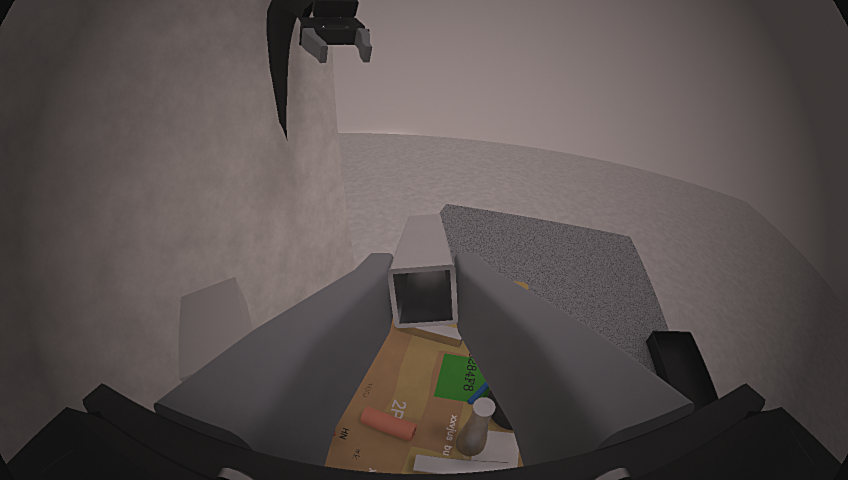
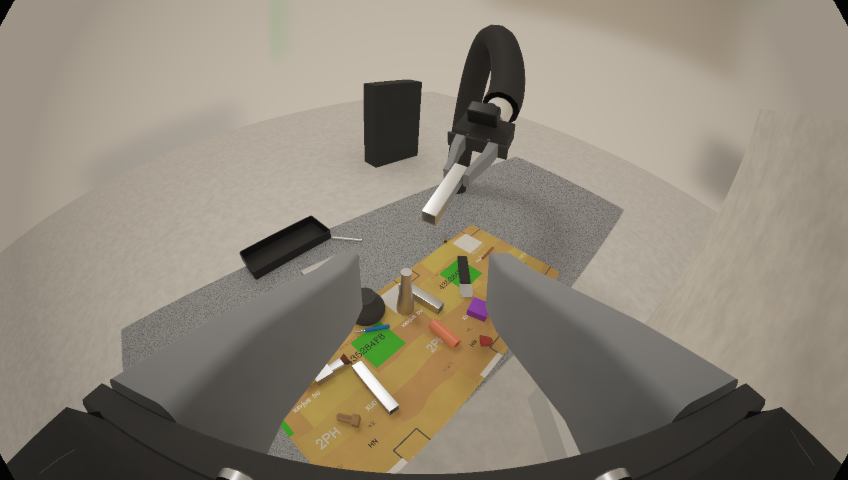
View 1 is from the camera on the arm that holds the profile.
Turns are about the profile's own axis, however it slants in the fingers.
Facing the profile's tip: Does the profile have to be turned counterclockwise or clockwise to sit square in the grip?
Counterclockwise
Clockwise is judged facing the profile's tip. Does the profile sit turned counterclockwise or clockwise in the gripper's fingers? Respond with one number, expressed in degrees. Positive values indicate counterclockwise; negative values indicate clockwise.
-5
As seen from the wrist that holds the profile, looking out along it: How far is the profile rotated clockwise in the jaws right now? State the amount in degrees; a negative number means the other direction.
-5
